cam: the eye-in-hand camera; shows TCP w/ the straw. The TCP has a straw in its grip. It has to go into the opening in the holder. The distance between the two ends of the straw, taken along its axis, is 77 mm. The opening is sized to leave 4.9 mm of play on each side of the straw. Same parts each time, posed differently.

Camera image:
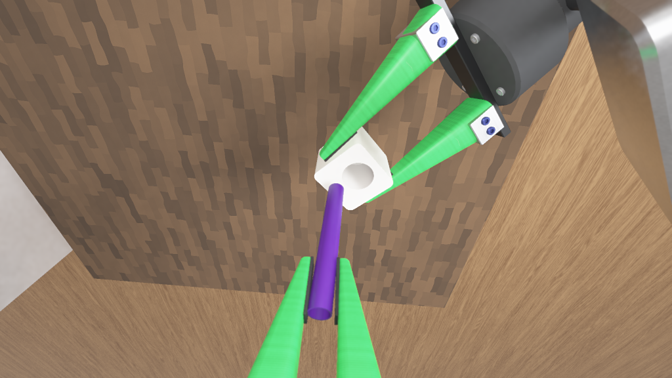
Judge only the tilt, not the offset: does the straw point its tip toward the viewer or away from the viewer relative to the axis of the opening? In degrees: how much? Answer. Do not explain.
toward, 1°
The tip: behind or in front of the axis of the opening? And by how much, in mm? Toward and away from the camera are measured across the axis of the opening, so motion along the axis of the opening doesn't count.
behind, 5.6 mm
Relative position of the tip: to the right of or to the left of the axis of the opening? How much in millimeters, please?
left, 12.9 mm
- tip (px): (336, 189)
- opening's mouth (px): (357, 176)
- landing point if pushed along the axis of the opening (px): (336, 184)
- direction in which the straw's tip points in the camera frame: [0.08, -0.60, 0.80]

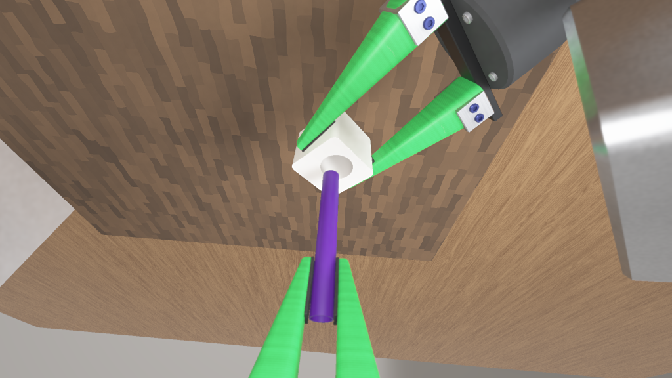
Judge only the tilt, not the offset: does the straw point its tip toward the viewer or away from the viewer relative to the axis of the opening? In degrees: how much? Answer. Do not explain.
0°
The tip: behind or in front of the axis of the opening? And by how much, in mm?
behind, 1.3 mm
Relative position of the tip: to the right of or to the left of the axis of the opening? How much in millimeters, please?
left, 2.9 mm
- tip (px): (331, 175)
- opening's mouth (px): (336, 167)
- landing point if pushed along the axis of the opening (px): (331, 168)
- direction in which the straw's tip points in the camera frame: [0.04, -0.74, 0.67]

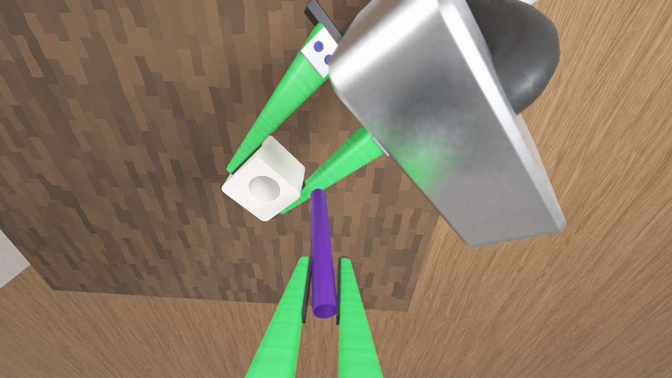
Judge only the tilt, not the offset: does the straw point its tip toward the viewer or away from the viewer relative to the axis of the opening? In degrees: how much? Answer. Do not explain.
away, 4°
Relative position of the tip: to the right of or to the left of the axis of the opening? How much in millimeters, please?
right, 32.1 mm
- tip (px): (318, 194)
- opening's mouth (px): (264, 189)
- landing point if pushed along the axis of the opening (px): (318, 192)
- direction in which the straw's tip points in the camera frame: [-0.09, -0.53, 0.84]

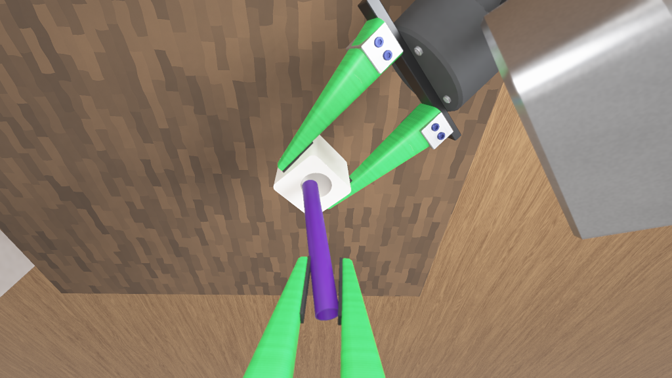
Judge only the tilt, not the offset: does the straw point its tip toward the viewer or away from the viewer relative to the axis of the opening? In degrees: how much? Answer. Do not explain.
toward, 2°
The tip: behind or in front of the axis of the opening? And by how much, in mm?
in front, 3.3 mm
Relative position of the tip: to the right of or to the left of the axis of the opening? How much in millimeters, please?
left, 3.9 mm
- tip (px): (309, 186)
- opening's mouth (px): (316, 185)
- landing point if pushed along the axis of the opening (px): (310, 181)
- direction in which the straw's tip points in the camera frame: [-0.16, -0.63, 0.76]

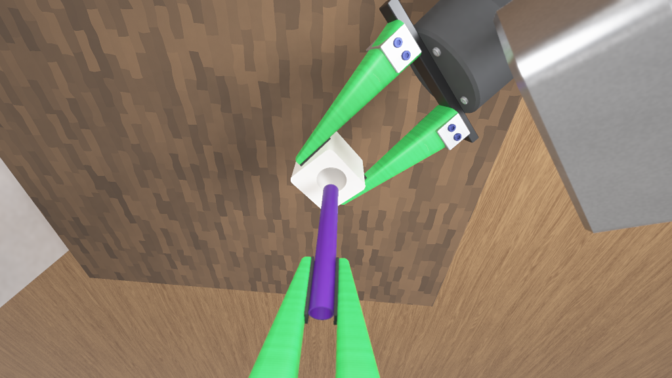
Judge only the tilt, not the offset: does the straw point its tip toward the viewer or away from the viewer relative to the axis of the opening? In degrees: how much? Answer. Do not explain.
0°
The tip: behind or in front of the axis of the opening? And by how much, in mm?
0.0 mm
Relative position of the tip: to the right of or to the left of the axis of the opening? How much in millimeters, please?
0.0 mm
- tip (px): (330, 190)
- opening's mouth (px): (331, 180)
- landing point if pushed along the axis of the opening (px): (331, 180)
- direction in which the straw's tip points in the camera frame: [0.03, -0.59, 0.81]

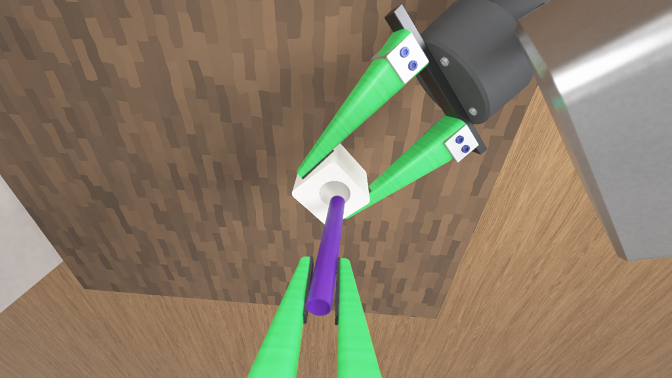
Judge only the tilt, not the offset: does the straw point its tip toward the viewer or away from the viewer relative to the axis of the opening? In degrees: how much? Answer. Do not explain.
away, 8°
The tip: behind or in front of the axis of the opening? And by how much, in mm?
behind, 5.5 mm
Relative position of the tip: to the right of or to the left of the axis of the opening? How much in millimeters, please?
right, 1.9 mm
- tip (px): (337, 202)
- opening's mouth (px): (334, 194)
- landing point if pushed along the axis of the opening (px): (337, 201)
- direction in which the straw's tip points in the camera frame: [0.09, -0.45, 0.89]

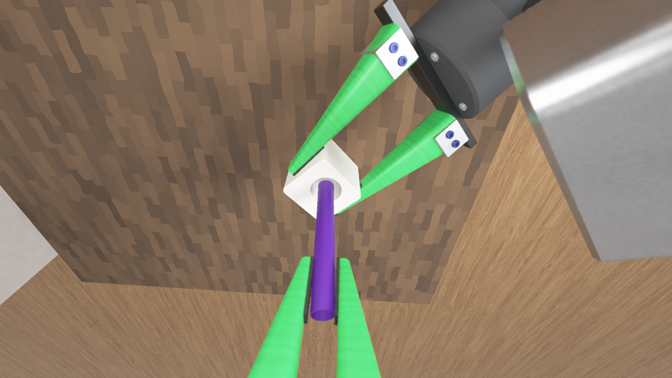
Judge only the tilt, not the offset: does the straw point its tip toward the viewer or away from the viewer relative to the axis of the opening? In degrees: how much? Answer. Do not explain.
toward, 2°
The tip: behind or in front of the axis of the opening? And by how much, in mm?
in front, 4.8 mm
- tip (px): (326, 186)
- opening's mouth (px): (326, 190)
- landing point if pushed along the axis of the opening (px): (326, 184)
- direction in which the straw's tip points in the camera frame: [-0.01, -0.63, 0.77]

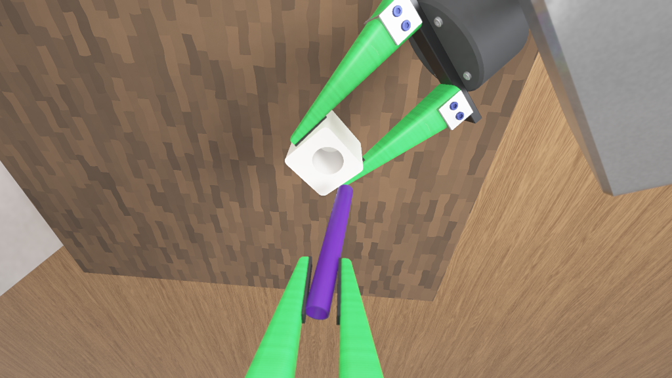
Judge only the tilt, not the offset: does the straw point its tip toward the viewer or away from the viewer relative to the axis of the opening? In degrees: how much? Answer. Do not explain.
toward, 1°
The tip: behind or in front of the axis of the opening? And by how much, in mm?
behind, 12.9 mm
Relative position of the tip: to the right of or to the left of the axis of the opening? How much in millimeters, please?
right, 11.4 mm
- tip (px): (345, 190)
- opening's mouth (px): (327, 161)
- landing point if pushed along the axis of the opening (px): (345, 179)
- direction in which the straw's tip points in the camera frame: [0.17, -0.58, 0.79]
